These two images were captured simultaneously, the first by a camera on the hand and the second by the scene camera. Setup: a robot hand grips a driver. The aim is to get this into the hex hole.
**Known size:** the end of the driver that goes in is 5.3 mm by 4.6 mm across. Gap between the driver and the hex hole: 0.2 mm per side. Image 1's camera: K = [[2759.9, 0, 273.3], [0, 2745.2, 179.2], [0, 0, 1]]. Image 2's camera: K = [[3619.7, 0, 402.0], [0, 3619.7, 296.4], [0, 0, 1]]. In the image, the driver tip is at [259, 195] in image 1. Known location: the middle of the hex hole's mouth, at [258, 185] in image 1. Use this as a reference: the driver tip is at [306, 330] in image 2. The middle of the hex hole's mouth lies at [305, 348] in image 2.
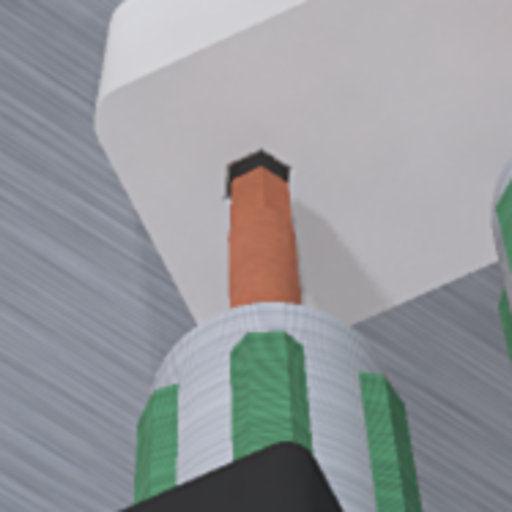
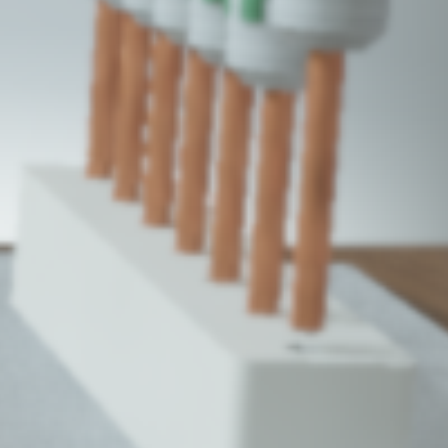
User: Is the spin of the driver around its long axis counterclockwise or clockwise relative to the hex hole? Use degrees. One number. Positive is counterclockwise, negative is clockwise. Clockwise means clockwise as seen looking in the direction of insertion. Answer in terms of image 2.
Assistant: 0

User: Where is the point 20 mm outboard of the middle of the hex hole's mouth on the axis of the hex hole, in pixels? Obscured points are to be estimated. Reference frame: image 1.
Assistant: [259, 275]

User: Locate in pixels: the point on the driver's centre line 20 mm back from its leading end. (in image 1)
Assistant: [264, 286]

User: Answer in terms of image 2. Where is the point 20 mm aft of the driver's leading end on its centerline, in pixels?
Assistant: [316, 192]

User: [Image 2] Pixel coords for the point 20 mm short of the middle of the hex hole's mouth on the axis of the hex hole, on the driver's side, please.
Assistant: [316, 210]

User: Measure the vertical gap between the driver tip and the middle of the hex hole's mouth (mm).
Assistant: 2.6 mm

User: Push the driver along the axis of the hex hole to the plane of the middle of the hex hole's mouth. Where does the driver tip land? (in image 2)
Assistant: [305, 348]

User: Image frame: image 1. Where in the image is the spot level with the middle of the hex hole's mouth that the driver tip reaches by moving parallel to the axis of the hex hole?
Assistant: [259, 184]
